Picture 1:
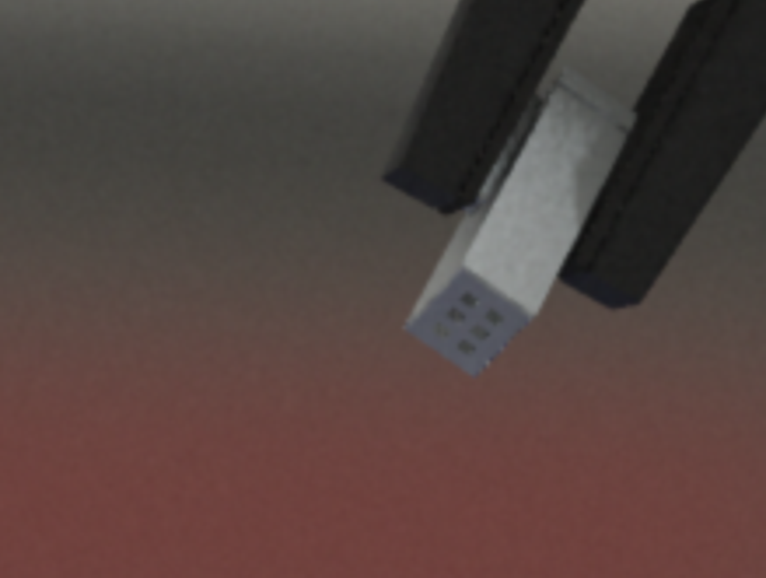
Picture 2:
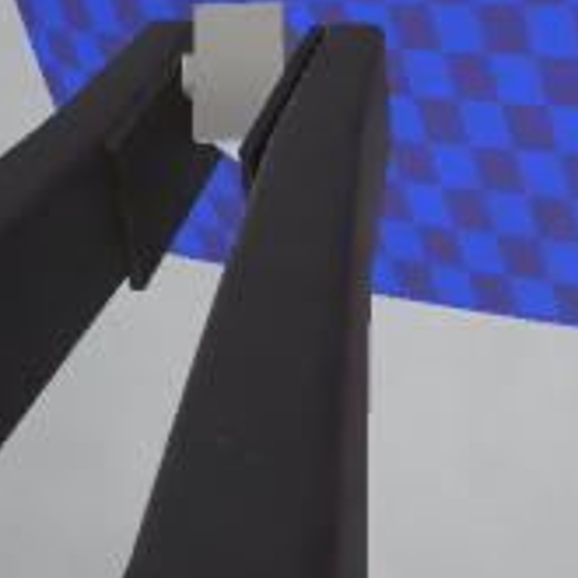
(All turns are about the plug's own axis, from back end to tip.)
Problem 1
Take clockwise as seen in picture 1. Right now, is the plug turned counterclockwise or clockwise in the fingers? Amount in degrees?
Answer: clockwise, 4°
